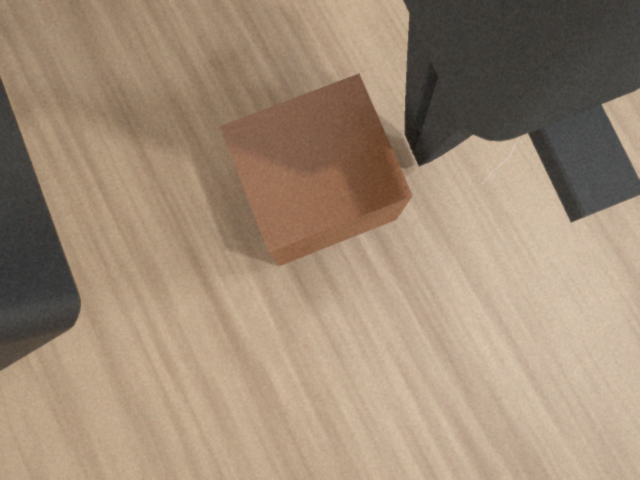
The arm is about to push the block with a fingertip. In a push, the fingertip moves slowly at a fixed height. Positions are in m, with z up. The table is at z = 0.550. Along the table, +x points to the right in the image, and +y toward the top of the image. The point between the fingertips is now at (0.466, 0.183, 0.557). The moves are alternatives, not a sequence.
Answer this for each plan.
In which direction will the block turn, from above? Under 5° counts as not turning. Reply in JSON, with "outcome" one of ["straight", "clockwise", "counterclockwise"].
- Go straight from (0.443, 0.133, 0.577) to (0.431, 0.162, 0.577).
{"outcome": "straight"}
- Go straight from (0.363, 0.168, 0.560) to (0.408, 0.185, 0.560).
{"outcome": "clockwise"}
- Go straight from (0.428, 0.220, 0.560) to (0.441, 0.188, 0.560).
{"outcome": "clockwise"}
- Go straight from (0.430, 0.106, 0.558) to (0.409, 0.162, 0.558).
{"outcome": "clockwise"}
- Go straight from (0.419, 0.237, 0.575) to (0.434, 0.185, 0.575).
{"outcome": "clockwise"}
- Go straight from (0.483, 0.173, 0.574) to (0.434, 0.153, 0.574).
{"outcome": "clockwise"}
